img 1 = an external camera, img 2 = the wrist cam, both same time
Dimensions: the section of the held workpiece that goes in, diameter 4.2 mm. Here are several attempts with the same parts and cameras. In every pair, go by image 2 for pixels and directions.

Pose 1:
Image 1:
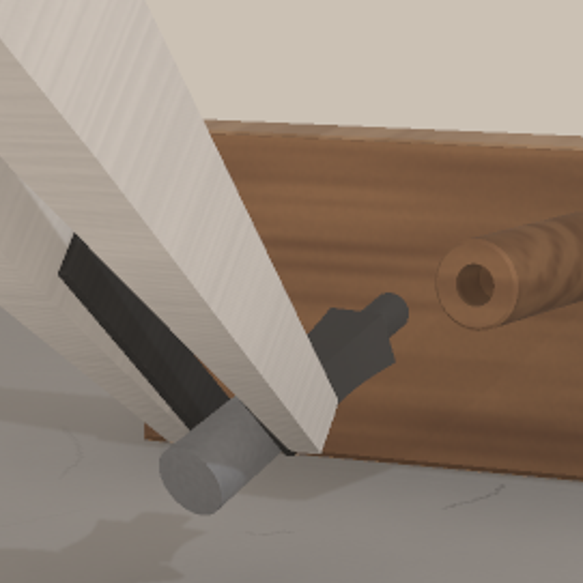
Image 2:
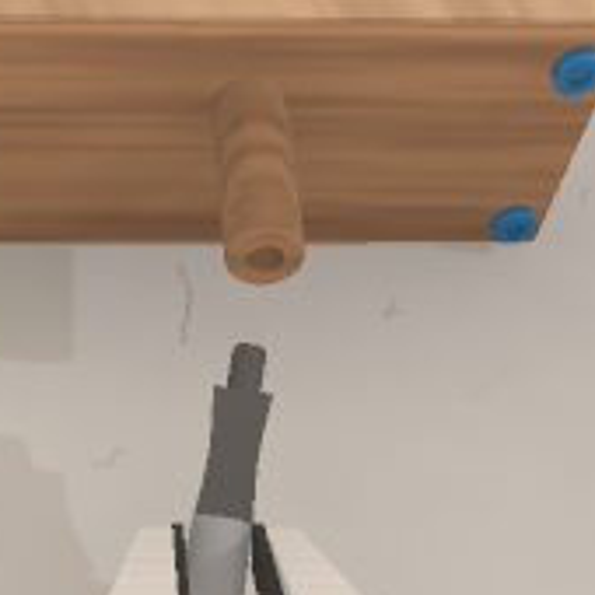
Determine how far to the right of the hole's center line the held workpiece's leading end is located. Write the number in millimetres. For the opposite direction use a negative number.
-3.0
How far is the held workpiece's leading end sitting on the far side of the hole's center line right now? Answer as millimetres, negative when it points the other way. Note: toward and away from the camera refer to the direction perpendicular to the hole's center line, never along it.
0.3
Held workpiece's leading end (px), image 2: [250, 348]
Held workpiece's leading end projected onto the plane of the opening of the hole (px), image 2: [242, 264]
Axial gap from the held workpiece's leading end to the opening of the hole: 13.6 mm

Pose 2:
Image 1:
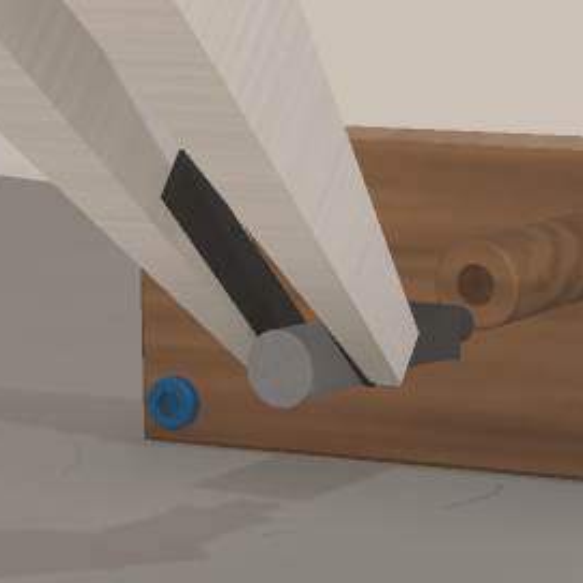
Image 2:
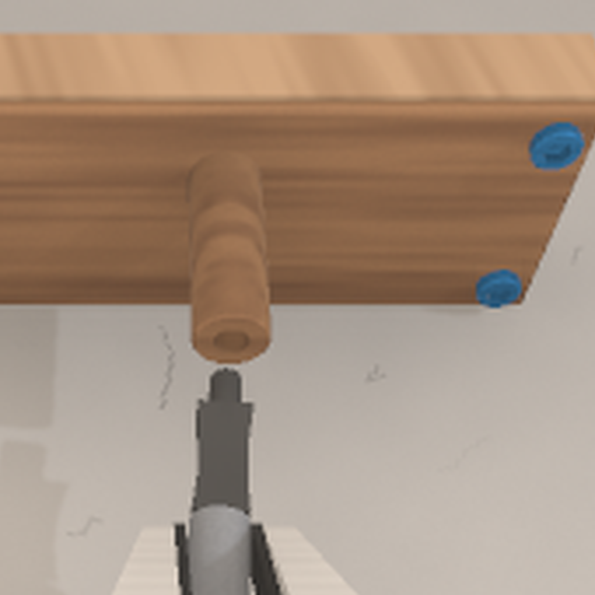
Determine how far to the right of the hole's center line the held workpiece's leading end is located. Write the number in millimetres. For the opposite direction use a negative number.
-0.9
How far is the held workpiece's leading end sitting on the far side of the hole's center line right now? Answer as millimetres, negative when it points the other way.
3.9
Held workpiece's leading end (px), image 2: [226, 376]
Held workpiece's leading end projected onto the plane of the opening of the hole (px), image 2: [225, 360]
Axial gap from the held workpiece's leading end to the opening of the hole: 2.6 mm

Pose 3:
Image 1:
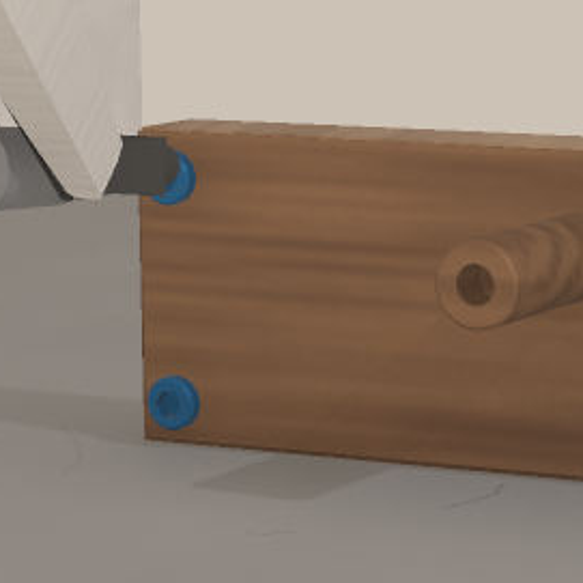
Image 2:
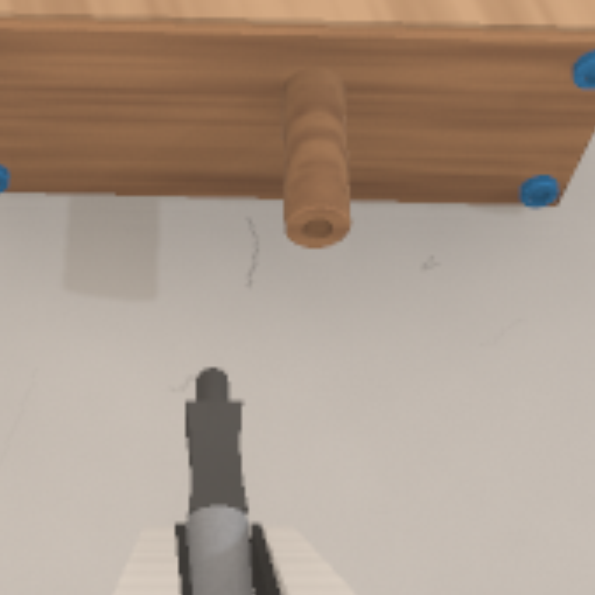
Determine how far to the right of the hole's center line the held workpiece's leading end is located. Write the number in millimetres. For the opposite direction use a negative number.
-15.2
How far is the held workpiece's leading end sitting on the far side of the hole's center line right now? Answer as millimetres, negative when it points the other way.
-17.8
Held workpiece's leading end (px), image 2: [212, 376]
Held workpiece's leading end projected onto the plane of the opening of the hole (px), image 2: [214, 153]
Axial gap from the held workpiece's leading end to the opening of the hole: 37.4 mm

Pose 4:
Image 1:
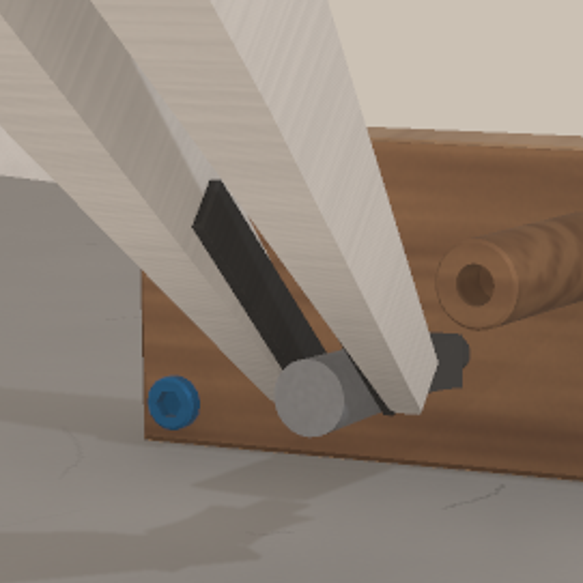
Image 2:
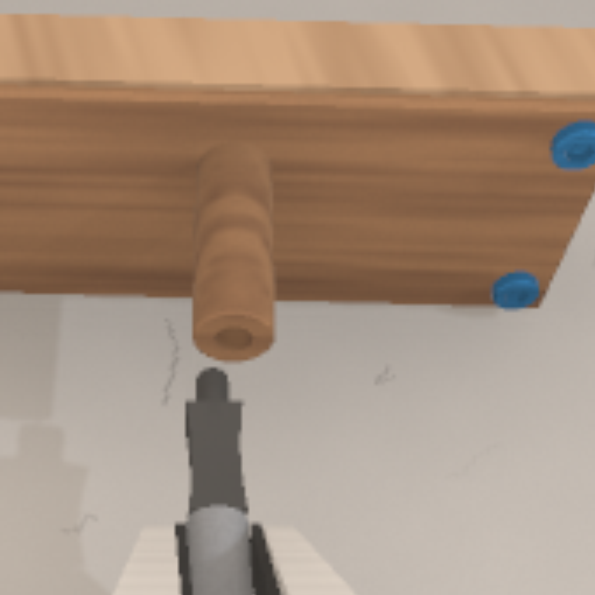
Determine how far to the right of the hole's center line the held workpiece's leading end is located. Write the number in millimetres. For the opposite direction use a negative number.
-2.7
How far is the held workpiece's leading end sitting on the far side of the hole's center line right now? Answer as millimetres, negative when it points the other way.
7.5
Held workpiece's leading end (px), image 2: [212, 376]
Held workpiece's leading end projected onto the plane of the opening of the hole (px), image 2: [212, 374]
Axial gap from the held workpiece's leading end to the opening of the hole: 0.2 mm

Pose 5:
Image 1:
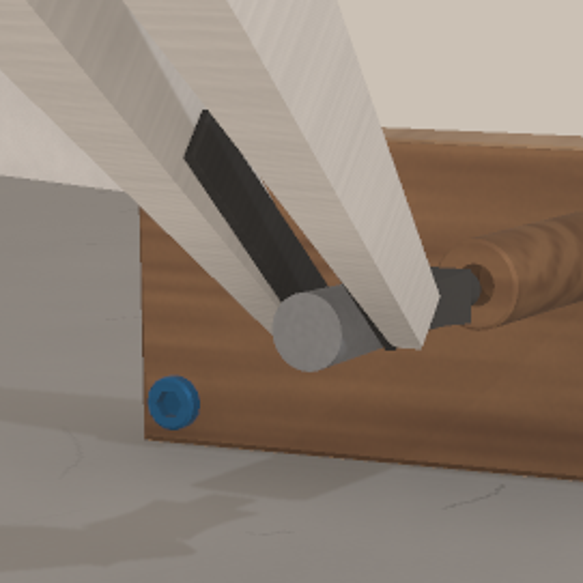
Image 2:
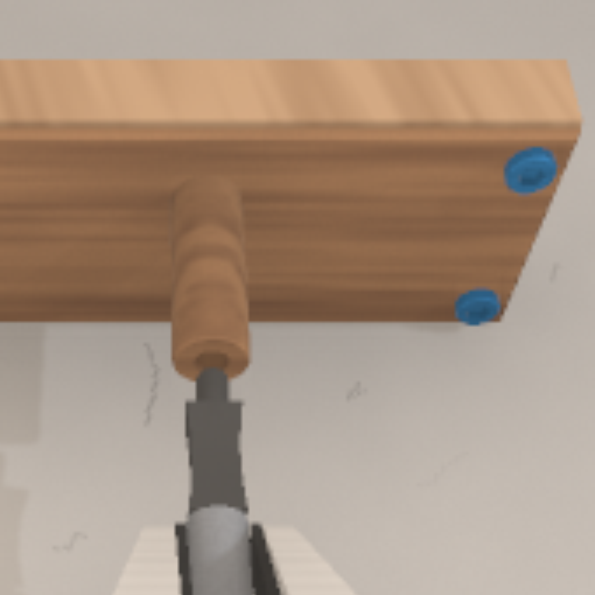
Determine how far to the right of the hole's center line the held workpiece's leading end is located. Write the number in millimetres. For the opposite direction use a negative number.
0.0
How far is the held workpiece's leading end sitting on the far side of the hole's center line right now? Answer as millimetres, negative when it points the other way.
0.0
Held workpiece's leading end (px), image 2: [212, 376]
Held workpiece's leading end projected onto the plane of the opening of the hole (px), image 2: [211, 362]
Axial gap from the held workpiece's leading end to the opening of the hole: 2.2 mm
